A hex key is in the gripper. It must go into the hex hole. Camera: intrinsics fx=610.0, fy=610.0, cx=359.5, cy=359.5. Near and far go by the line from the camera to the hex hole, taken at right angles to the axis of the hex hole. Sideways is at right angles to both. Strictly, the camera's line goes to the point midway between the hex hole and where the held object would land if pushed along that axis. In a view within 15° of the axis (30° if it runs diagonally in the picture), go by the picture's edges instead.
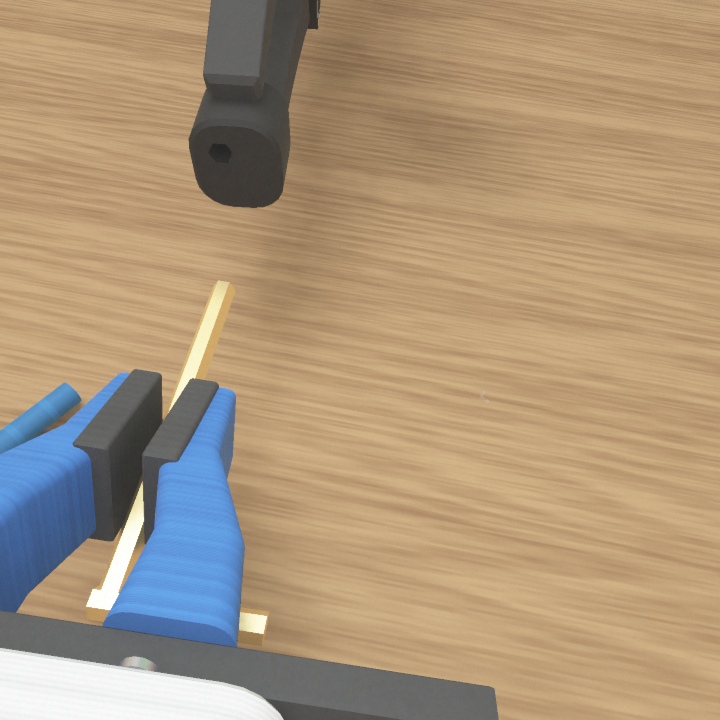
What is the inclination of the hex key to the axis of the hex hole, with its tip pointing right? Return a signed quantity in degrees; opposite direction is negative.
5
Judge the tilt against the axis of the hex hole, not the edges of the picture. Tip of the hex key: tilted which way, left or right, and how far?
5° to the right
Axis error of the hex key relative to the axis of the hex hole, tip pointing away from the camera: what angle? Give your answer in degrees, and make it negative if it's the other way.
1
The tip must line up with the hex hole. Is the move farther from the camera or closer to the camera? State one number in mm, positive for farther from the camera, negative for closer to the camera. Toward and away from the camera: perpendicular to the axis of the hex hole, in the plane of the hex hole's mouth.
-23
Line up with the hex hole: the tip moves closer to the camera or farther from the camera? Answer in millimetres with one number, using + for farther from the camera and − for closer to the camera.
-23
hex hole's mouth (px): (220, 153)
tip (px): (224, 287)
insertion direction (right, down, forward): [0.04, -0.81, 0.58]
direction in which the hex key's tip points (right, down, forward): [0.12, -0.78, 0.62]
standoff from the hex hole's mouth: 23 mm
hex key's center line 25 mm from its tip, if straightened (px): (206, 365)
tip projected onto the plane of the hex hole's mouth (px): (238, 227)
